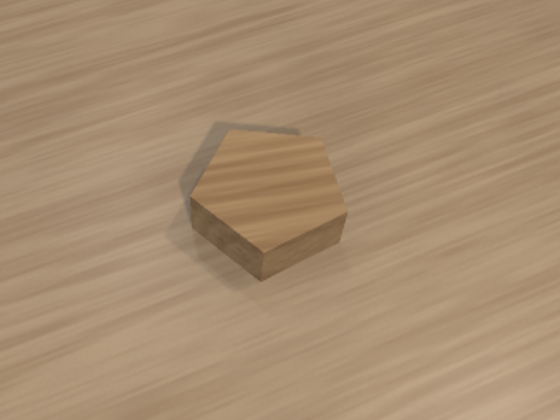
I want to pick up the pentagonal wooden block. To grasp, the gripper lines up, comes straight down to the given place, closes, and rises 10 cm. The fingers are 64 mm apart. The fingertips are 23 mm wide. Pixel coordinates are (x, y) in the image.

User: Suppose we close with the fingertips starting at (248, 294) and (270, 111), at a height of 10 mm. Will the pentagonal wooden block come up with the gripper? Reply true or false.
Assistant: true
